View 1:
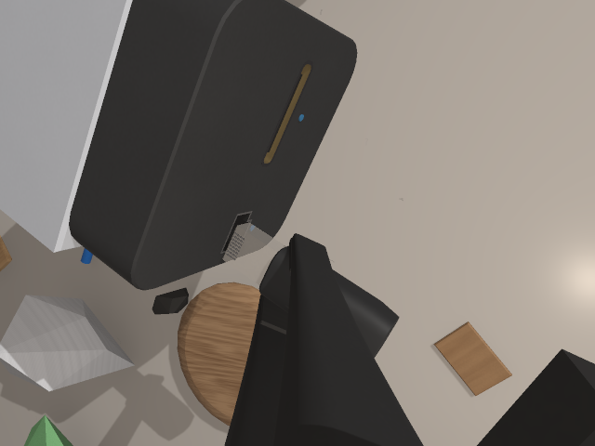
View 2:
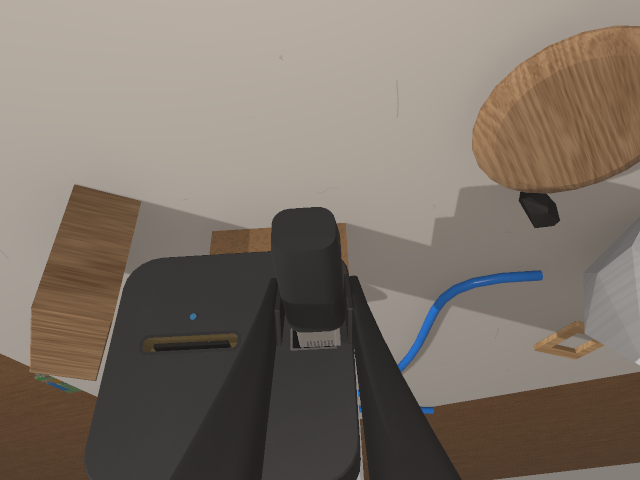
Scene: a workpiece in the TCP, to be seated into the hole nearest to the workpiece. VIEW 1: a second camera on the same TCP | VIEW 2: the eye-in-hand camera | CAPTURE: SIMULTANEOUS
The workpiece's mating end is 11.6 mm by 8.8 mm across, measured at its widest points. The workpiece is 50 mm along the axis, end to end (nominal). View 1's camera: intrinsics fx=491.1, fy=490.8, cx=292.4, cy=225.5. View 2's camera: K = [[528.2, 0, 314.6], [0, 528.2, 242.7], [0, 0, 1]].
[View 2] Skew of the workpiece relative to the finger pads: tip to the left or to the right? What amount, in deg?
right, 3 degrees

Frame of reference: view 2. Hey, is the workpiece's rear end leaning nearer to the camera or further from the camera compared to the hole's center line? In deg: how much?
0 degrees

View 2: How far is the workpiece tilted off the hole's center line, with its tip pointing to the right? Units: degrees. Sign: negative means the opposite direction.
0

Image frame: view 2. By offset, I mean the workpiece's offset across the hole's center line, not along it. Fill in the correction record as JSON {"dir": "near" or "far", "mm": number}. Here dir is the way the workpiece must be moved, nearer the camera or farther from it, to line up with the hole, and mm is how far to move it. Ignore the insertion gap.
{"dir": "far", "mm": 0.9}

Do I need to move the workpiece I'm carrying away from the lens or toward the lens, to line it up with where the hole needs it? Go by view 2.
I need to move it away from the lens.

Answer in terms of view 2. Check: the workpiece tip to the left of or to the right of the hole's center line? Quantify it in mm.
right, 2.0 mm

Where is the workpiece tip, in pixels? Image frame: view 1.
[235, 240]

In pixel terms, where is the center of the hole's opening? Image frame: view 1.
[236, 232]

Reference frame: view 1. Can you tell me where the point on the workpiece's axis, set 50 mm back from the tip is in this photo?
[382, 340]

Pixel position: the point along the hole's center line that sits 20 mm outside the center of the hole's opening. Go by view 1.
[291, 268]

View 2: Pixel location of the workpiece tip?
[320, 336]

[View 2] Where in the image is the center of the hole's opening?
[313, 336]

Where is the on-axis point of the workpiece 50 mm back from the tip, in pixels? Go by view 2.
[303, 229]

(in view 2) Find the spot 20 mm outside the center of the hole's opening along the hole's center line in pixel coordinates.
[307, 301]

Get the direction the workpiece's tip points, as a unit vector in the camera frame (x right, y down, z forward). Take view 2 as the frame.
[0.08, 0.60, 0.80]

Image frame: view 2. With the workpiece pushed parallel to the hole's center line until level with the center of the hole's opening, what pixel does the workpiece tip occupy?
[320, 338]

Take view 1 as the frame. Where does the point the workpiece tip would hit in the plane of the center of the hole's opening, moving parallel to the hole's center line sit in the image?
[232, 238]
